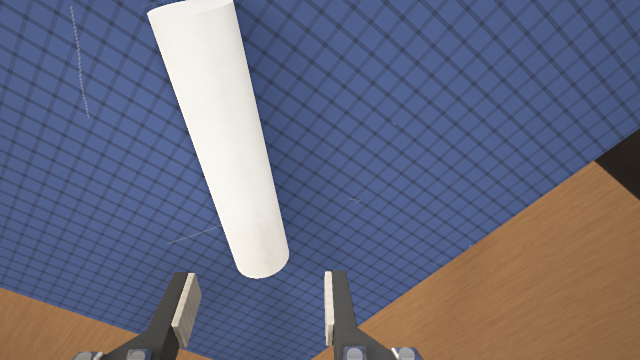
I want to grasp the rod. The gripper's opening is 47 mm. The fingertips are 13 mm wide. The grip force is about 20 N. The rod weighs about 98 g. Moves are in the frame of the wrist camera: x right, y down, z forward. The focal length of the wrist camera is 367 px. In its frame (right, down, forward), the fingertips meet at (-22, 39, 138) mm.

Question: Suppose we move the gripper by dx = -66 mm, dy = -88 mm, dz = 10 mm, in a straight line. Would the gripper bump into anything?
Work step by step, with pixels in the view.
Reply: Path of the gripper's tip: (262, 283) to (102, 58)
Height above the table: 78 mm to 17 mm
After 85 mm, a finger hits the rod at (202, 93).
Answer: Yes.
